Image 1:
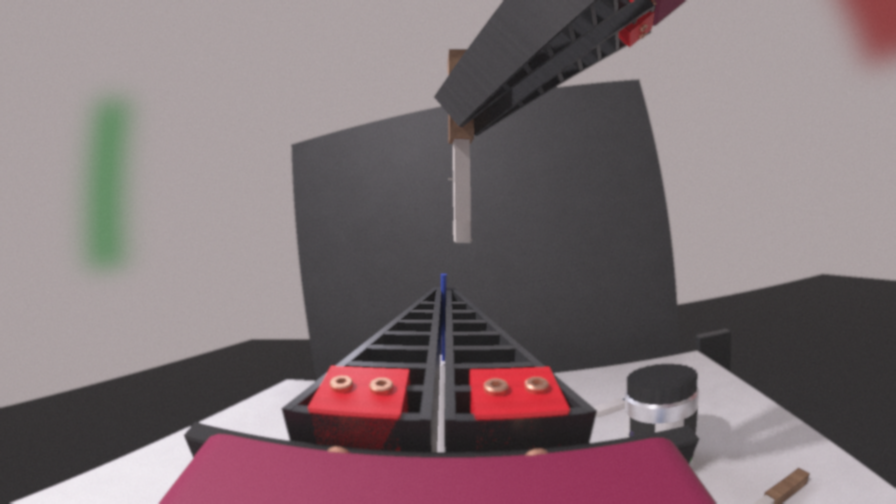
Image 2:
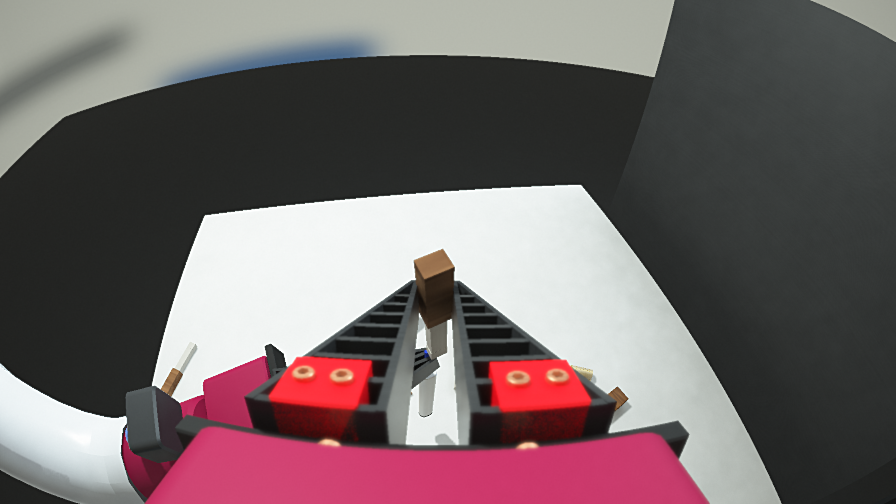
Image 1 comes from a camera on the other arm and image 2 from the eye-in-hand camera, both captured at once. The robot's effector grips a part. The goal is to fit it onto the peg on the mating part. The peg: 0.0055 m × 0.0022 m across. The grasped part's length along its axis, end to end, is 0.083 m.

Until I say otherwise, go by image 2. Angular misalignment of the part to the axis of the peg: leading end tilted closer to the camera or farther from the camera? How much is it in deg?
0.8° farther
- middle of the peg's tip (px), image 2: (428, 350)
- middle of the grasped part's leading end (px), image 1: (462, 241)
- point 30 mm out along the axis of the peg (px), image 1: (443, 202)
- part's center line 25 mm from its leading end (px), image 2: (436, 332)
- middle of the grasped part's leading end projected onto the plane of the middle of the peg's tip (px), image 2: (436, 360)
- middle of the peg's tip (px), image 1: (443, 274)
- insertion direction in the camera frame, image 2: [-0.07, 0.64, 0.77]
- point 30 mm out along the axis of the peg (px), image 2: (430, 327)

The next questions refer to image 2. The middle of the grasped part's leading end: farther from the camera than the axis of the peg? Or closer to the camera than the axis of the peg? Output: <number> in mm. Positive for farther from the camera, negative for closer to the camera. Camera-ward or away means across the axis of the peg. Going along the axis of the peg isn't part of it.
-6
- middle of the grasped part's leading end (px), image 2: (436, 351)
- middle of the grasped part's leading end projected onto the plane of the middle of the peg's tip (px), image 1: (462, 274)

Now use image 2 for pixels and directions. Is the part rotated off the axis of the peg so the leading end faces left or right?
right

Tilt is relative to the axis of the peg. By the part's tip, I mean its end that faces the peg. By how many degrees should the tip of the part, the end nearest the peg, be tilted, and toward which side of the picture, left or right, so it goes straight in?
3.1° to the left

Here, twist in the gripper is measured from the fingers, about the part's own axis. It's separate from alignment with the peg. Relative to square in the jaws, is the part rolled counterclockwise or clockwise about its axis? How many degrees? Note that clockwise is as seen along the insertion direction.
27.0° counterclockwise
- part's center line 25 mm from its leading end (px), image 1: (461, 182)
